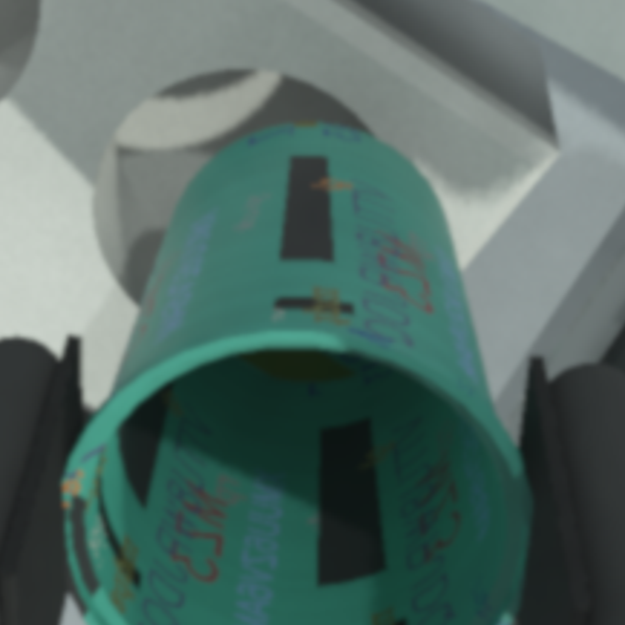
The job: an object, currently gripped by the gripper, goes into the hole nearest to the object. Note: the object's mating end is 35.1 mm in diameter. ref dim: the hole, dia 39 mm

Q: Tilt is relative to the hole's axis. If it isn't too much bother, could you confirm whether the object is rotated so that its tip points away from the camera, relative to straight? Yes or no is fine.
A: Yes

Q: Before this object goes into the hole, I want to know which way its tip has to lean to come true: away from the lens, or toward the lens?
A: Toward the lens

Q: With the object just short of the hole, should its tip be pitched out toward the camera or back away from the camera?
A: Out toward the camera

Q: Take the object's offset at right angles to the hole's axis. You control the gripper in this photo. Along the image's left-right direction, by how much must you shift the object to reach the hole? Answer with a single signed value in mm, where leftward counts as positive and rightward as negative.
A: +8.5 mm

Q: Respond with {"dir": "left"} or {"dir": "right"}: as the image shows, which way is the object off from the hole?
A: {"dir": "right"}

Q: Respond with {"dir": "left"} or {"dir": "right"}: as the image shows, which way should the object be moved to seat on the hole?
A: {"dir": "left"}
